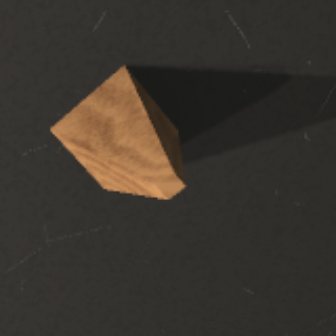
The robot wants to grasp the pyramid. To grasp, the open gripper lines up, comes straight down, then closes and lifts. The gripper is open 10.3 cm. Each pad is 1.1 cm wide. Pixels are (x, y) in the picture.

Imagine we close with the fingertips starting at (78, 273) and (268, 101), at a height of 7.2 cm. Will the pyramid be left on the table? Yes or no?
No
